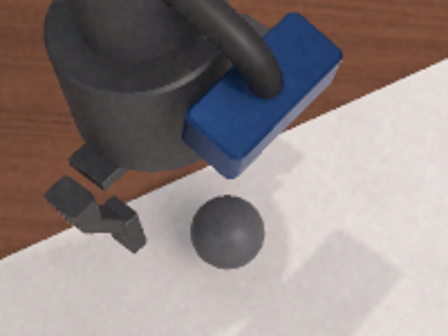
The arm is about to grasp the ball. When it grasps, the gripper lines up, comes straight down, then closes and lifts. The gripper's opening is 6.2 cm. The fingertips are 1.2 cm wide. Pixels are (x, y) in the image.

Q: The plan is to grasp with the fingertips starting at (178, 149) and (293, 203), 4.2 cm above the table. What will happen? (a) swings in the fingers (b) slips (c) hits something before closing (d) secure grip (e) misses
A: e
